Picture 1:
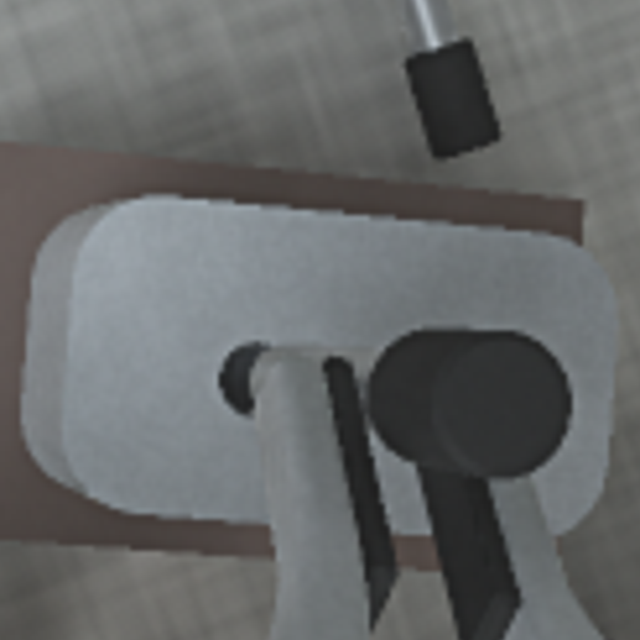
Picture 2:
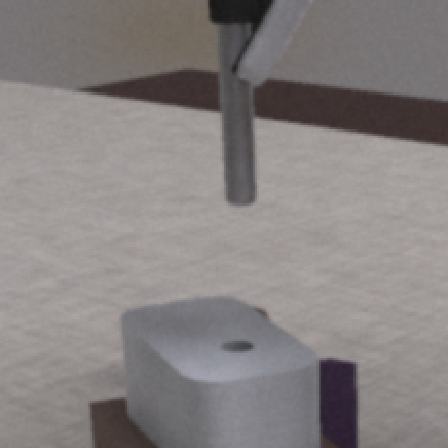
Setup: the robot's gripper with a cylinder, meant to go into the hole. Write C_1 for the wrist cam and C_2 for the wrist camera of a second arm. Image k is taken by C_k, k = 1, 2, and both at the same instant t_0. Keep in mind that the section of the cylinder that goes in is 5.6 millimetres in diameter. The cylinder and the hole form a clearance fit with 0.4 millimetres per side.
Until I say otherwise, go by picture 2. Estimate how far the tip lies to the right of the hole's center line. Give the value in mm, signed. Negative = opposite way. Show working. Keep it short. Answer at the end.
Tip at (241, 203), hole at (237, 346)
Gap along the axis ≈ 28.3 mm
Pushed straight in, it lands at (246, 355)
Its miss has a component of 9.2 px right
Scale that way ≈ 5.34 px/mm
Offset = 9.2 / 5.34 = 1.7 mm
=> 1.7
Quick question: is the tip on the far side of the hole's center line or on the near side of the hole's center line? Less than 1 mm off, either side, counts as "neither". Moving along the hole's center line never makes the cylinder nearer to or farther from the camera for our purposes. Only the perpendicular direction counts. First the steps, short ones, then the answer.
Picture 2: tip at (241, 203), hole at (237, 346)
Picture 1: tip at (285, 382), hole at (255, 380)
Let g be the gap along the axis, d the offset away from picture 2's camera, and s the offset to the right in picture 2
s ≈ 1.7 mm
In picture 2 it looks 25.0 mm out along the axis: 0.94 g + 0.33 d = 25.0
In picture 1 it looks 2.1 mm out along the axis: 0.26 g + 0.91 d - 0.32 s = 2.1
Solving: g = 28.4 mm, d = -5.2 mm
=> Near side
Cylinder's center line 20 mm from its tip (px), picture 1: (373, 391)
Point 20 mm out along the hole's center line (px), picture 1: (325, 389)
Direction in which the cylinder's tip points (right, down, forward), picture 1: [-0.16, 0.04, 0.99]
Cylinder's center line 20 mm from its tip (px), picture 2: (235, 85)
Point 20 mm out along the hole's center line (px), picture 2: (233, 242)
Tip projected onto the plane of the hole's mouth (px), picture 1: (192, 369)
